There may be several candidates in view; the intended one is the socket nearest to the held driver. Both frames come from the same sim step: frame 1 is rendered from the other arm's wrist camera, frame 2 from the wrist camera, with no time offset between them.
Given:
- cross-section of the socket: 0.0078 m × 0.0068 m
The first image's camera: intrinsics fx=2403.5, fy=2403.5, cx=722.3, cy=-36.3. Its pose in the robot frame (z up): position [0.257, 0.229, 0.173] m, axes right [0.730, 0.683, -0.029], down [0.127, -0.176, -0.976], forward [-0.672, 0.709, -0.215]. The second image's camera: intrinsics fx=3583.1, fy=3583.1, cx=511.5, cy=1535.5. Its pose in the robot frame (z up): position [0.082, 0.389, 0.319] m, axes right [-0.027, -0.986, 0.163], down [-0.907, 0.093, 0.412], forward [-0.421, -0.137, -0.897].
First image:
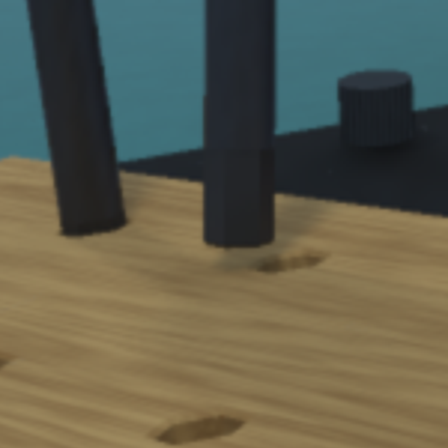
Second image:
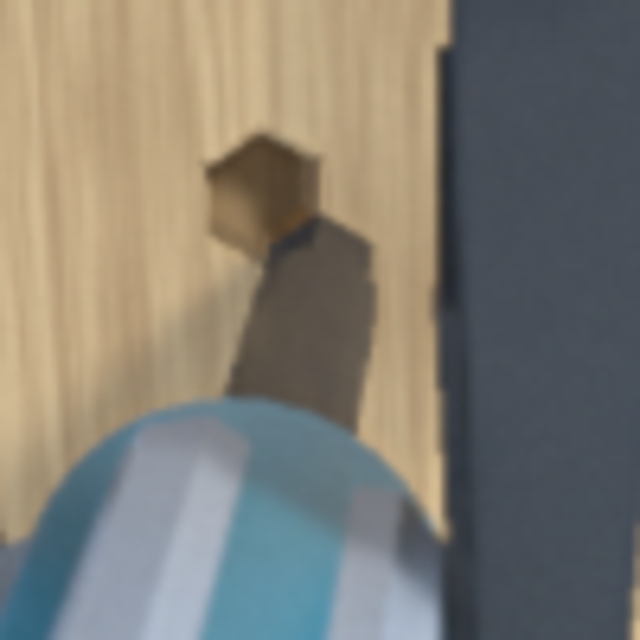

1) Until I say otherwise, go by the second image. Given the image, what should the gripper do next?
Swing the held driver's rear end 10° right, pivoting on its tip. Move the held driver 3.2 mm left and 3.8 mm up in the image. Then slide it straight in.
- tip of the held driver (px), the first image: (238, 244)
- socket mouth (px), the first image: (289, 261)
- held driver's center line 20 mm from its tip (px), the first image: (240, 48)
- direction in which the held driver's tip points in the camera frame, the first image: [-0.01, 1.00, 0.01]
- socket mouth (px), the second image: (264, 201)
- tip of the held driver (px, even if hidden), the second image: (324, 273)
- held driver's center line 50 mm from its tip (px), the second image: (268, 501)
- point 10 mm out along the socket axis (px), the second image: (283, 235)
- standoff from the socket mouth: 2.2 mm
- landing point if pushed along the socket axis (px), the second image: (319, 266)
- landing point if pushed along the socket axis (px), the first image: (241, 265)
